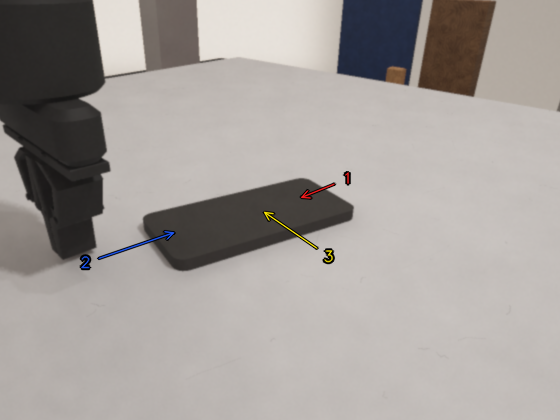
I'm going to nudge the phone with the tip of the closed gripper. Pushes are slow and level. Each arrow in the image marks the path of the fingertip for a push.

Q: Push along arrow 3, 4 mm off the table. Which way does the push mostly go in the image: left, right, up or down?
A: left

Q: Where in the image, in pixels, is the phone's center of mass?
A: (252, 217)

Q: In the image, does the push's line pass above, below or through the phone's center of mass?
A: Above it

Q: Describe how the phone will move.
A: It slides, and turns counterclockwise by about 20° (seen from above).
